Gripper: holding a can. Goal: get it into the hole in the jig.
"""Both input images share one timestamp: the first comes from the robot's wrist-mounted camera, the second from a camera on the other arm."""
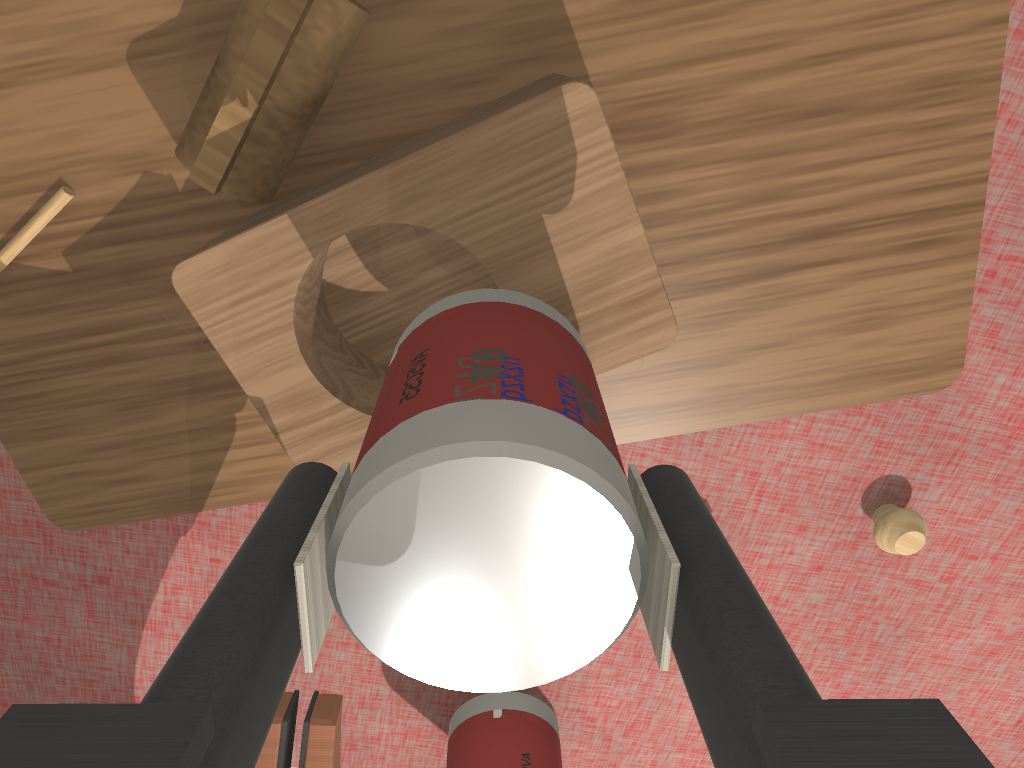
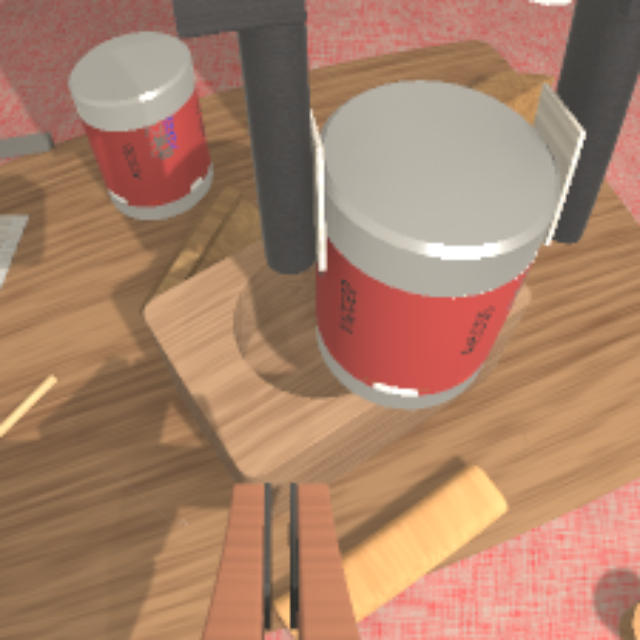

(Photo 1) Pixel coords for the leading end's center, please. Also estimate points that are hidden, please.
(491, 383)

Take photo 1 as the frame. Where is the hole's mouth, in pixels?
(401, 329)

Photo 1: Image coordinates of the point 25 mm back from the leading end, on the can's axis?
(490, 422)

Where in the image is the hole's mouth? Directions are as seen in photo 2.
(319, 318)

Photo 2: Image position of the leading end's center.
(402, 331)

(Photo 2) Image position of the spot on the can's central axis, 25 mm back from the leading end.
(411, 293)

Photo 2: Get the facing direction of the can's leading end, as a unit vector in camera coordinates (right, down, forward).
[0.05, 0.42, 0.91]

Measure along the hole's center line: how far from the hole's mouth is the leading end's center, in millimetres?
7.6 mm

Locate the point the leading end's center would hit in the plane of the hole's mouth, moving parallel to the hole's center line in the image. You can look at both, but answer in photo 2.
(400, 341)

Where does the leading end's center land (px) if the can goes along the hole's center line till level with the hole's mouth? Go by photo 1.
(491, 372)

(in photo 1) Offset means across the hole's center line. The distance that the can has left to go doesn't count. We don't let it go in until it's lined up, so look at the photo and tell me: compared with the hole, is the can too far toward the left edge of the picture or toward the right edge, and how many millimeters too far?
Toward the right edge, 30.0 mm

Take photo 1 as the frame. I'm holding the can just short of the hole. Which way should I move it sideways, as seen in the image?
Left.

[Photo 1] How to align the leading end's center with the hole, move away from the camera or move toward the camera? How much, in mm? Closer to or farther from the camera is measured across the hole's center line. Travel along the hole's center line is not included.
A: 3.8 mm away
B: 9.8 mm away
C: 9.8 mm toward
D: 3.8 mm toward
C

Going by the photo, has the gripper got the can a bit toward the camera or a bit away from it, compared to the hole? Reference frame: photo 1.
A bit away from the camera, 9.8 mm.
